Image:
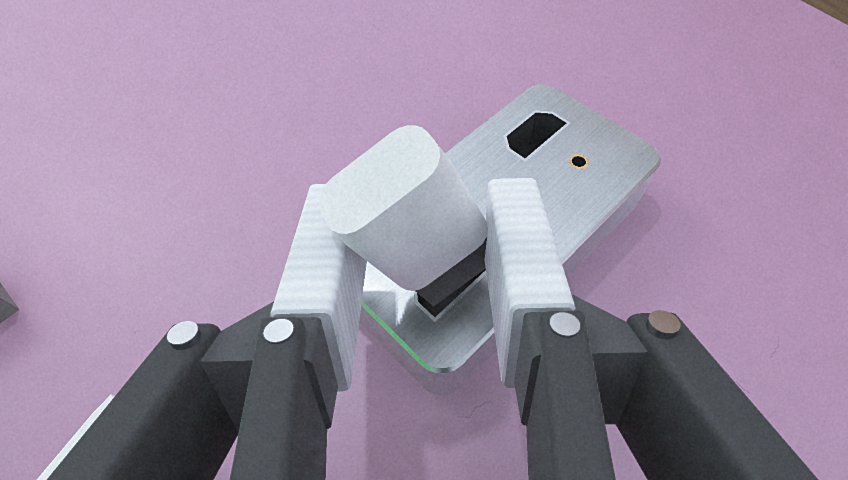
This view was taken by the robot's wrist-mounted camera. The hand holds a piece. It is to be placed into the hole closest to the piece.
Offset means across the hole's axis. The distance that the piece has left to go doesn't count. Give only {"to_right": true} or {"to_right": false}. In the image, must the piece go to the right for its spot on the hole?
{"to_right": false}
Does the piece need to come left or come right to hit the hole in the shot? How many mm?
Left, 1.9 mm
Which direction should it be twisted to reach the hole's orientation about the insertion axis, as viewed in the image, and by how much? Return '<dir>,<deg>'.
counterclockwise,15
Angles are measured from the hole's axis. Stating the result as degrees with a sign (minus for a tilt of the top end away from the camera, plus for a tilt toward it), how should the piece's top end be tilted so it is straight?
-8°
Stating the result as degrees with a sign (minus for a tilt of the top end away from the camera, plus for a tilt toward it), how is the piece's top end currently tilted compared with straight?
+8°
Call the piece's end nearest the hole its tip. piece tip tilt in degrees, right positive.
19
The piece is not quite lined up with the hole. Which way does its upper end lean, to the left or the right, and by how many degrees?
To the left, 19°
